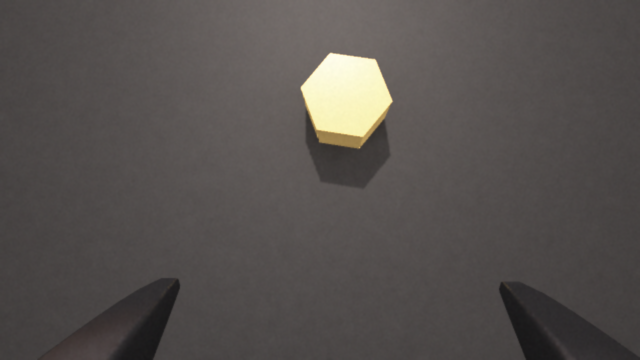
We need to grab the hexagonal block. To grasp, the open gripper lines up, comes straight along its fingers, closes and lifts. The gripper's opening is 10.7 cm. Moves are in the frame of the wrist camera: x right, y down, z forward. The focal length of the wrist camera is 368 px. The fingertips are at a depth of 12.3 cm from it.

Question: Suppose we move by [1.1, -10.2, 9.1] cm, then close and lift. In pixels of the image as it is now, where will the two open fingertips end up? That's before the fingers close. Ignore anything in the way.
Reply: [258, 65] and [442, 62]

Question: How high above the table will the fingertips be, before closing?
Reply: 4.0 cm

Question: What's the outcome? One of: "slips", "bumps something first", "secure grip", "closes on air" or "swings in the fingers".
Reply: closes on air

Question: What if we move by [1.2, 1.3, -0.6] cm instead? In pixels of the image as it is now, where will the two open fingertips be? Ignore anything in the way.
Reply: [208, 328] and [546, 334]
